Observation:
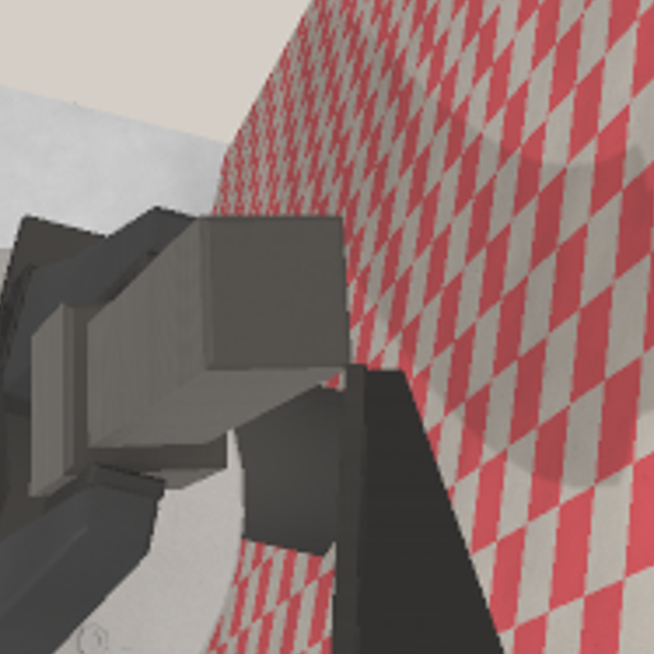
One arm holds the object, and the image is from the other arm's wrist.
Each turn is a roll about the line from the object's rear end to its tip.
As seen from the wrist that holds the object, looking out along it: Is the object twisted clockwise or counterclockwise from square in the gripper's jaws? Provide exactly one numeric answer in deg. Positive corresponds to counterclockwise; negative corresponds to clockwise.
-15
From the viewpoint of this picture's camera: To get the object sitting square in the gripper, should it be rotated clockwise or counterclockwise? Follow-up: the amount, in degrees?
Clockwise, 15°
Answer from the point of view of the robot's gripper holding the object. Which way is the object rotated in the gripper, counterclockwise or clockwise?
Clockwise
